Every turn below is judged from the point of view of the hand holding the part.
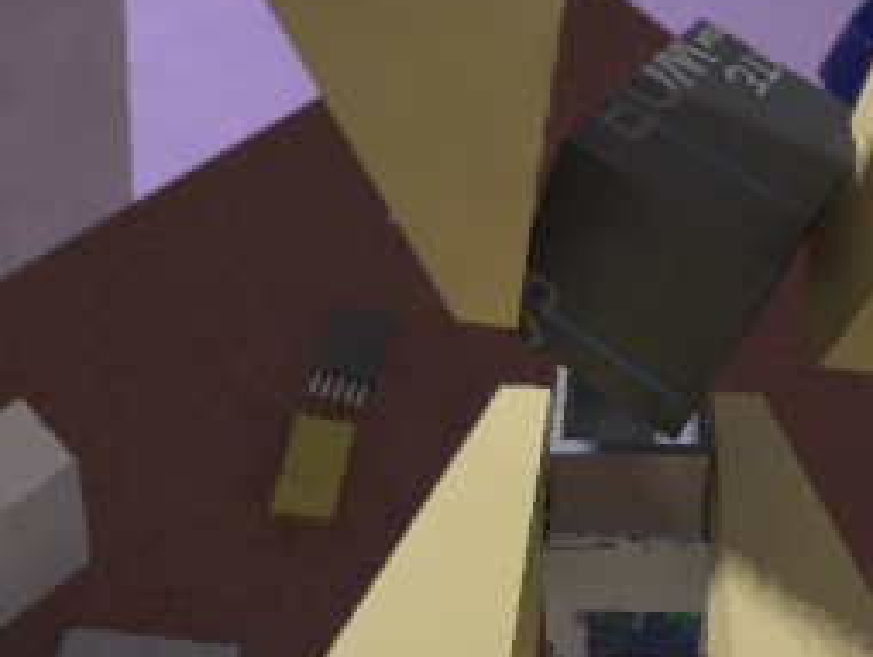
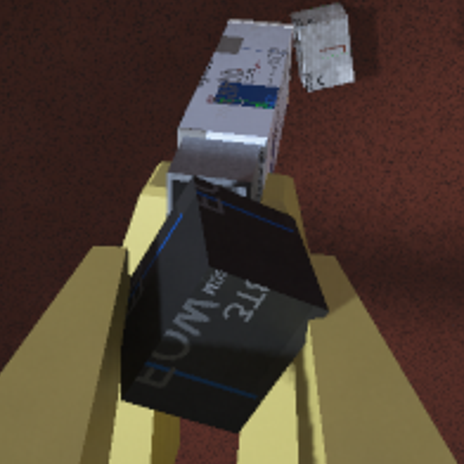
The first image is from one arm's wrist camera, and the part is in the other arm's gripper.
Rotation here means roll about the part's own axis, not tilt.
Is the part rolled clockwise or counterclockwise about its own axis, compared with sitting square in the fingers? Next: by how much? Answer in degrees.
27° clockwise

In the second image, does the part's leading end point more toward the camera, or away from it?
Away

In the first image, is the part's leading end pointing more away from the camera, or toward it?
Away
